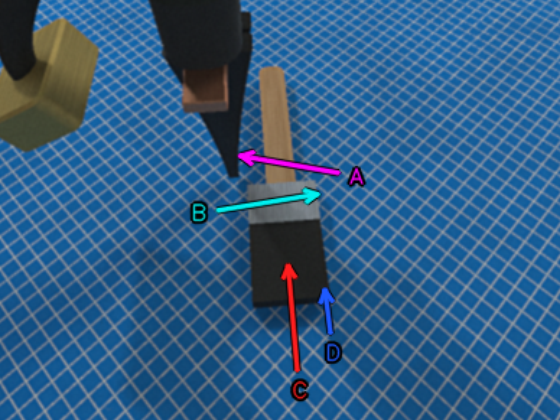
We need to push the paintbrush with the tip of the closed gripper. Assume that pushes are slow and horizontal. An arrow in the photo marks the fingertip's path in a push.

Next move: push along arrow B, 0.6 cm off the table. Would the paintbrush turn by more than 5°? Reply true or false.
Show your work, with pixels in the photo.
The push goes from (218, 210) to (317, 194).
In the photo, it goes mostly right.
The center of mass is at (281, 189).
The push's line passes below the center of mass.
Pushing right, below the center of mass, turns it counterclockwise.
Answer: true
